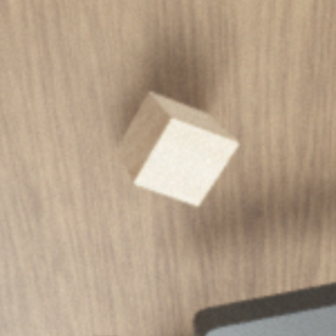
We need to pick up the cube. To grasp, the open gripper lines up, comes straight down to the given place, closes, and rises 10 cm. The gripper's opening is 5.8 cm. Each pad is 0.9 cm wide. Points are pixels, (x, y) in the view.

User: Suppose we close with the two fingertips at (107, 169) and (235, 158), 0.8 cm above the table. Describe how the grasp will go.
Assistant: It's held firmly, and lifts cleanly.
